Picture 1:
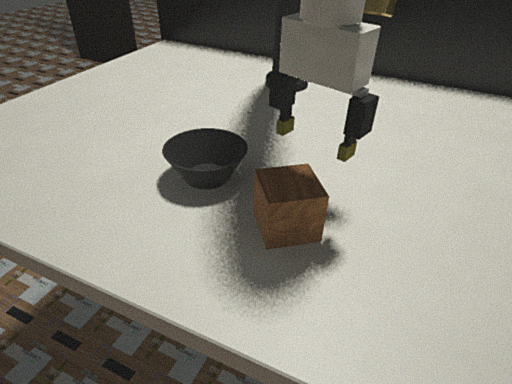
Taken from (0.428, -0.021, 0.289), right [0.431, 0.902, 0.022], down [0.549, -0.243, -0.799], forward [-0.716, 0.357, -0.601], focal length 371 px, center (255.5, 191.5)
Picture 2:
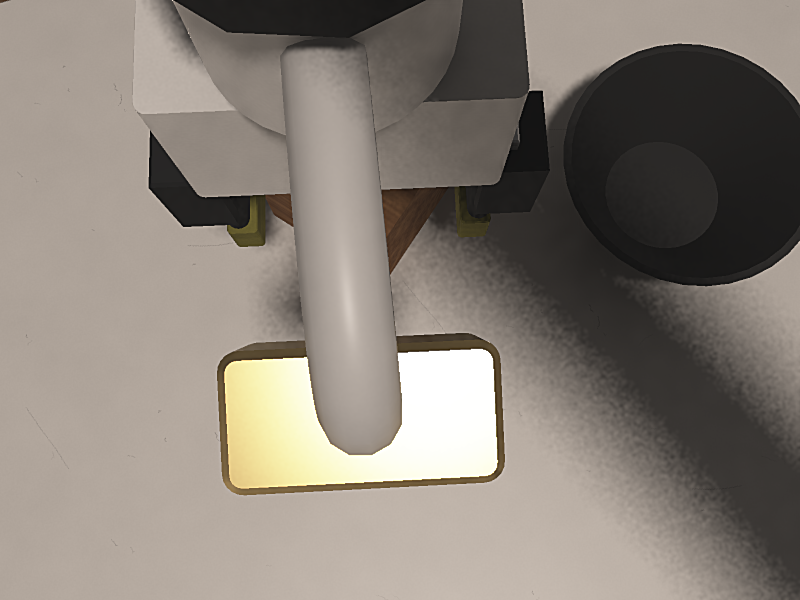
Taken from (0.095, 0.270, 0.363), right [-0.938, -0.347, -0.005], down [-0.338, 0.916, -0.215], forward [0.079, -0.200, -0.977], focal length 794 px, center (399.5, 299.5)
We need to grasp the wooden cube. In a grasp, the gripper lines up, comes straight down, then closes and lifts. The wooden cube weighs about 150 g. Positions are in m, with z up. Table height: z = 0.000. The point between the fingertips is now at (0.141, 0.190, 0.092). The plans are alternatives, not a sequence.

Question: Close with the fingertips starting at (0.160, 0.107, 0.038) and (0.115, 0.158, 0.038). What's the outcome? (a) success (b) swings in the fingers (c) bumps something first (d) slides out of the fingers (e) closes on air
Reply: d

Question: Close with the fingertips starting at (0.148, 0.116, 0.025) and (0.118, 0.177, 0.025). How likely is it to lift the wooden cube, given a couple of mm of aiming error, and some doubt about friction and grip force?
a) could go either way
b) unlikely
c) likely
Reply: b

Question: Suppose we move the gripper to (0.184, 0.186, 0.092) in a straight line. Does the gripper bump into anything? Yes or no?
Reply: No

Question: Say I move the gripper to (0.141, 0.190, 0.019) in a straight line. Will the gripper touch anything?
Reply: No

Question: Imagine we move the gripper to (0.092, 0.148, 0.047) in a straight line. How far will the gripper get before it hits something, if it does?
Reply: About 0.051 m

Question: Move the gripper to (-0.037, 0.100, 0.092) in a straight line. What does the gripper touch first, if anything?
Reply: Nothing
